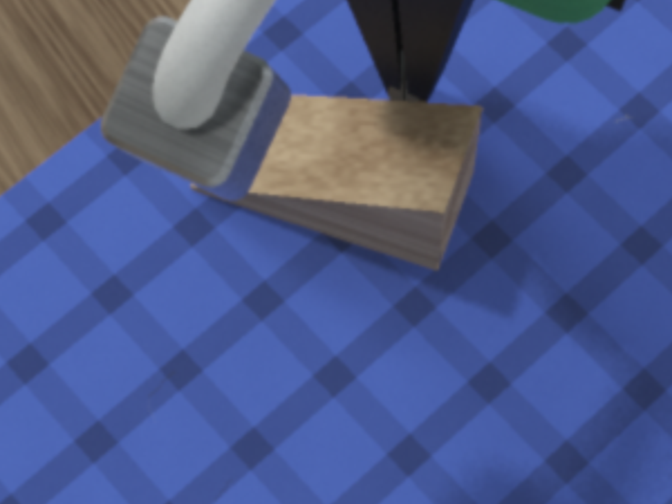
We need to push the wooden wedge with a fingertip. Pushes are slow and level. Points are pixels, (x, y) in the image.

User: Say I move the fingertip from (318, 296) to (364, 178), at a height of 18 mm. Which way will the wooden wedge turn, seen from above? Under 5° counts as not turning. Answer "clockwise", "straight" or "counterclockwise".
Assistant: straight
